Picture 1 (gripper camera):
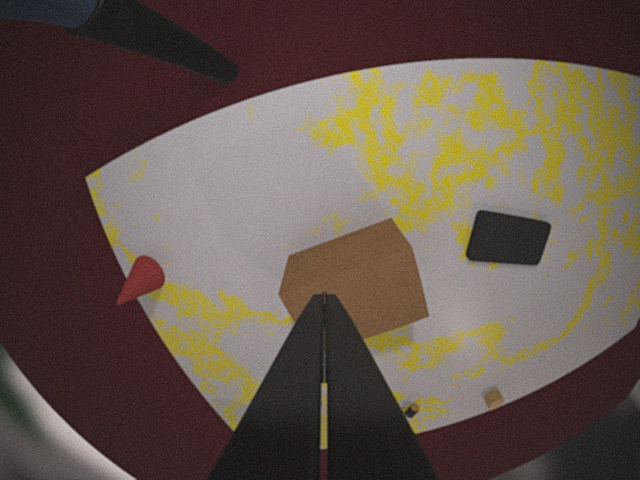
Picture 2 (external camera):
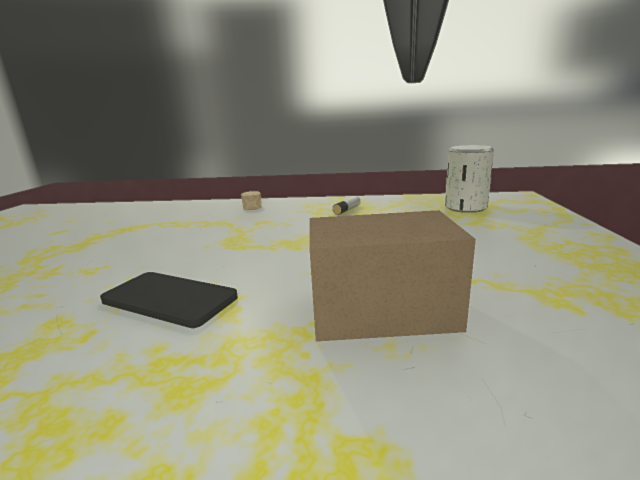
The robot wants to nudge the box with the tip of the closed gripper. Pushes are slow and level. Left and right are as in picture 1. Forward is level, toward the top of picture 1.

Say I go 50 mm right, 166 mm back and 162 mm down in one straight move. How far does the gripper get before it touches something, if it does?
About 167 mm
